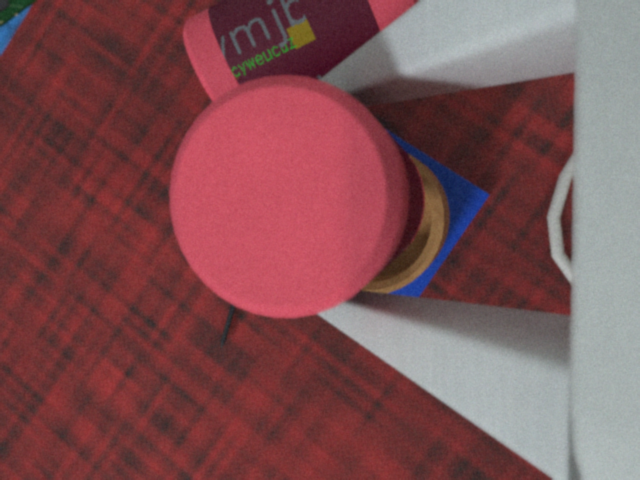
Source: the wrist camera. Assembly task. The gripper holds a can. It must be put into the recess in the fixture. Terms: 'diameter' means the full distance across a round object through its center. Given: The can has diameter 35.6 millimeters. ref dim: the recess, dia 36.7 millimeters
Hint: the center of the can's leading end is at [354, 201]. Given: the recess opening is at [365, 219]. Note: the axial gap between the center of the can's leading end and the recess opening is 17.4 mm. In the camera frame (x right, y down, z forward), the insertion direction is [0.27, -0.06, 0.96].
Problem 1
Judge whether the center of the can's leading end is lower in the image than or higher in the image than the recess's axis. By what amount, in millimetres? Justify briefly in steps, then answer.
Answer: Leading end at [354, 201], recess at [365, 219]
Gap along the axis ≈ 17.4 mm
Pushed straight in, it lands at [368, 201]
Its miss has a component of 17.4 px toward the top of the picture
Scale that way ≈ 3.52 px/mm
Offset = 17.4 / 3.52 = 4.9 mm
Answer: 4.9 mm higher
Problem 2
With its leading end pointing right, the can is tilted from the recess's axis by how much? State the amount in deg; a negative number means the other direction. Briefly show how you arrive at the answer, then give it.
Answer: Leading end at [354, 201]
50 mm back along its center line: [306, 199]
If it were straight, that would be at [292, 199]
The difference has a component of 13.8 px right
At about 5.5 px/mm, that's 13.8 / 5.5 = 2.5 mm
Its tail end leans asin(2.5 / 50) = 3° that way, so its leading end points left
Answer: -3
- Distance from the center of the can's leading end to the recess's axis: 5.0 mm
